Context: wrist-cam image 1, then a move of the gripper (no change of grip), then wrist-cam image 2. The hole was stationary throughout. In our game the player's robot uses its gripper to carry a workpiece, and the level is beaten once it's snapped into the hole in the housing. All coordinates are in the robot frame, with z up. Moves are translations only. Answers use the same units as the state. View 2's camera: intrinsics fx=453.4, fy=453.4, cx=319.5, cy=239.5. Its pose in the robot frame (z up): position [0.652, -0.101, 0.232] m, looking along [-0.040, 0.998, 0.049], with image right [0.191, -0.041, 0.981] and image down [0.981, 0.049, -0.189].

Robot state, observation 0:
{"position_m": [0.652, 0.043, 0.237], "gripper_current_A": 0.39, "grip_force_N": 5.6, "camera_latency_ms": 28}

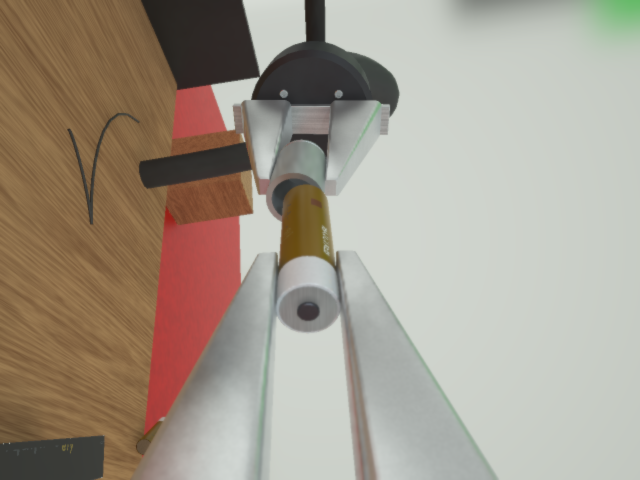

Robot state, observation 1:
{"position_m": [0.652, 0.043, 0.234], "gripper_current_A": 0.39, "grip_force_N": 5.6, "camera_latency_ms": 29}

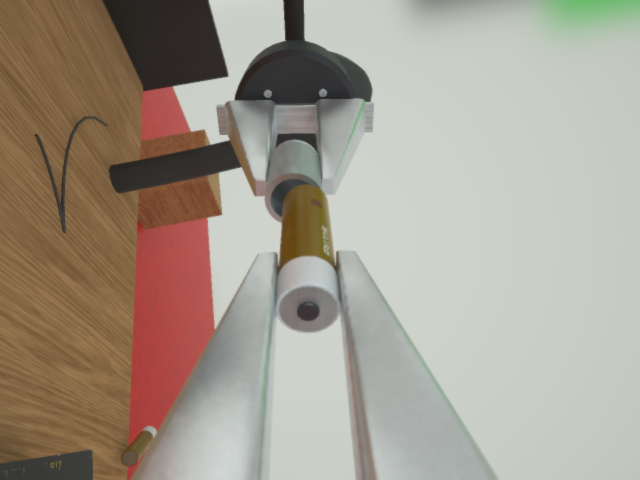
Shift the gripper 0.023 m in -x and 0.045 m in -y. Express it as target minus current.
[-0.023, -0.045, 0.000]

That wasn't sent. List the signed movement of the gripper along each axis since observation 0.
[0.000, 0.000, -0.003]

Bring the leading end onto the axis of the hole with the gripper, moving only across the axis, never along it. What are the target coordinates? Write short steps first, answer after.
Now at [0.652, 0.043, 0.234]
Move by [-0.001, 0.000, -0.005]
x: 0.652 - 0.001 = 0.651
y: 0.043 + 0.000 = 0.043
z: 0.234 - 0.005 = 0.229
Answer: [0.651, 0.043, 0.229]
